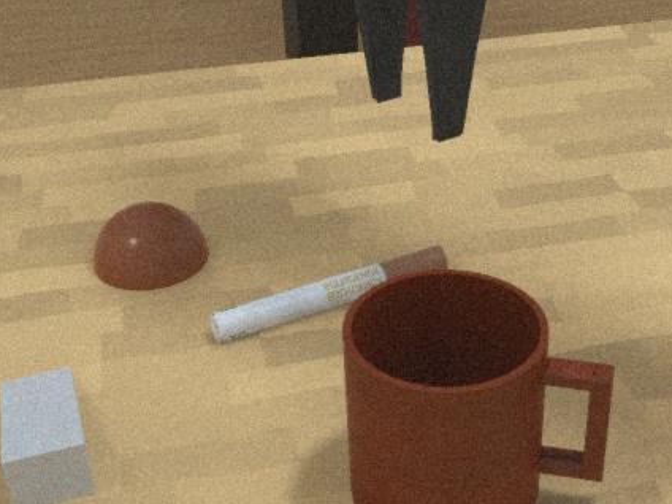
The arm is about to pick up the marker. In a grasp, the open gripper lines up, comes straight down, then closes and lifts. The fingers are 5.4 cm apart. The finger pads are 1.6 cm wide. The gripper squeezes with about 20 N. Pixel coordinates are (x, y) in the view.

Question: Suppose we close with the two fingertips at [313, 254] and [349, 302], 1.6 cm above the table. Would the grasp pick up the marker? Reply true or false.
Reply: false
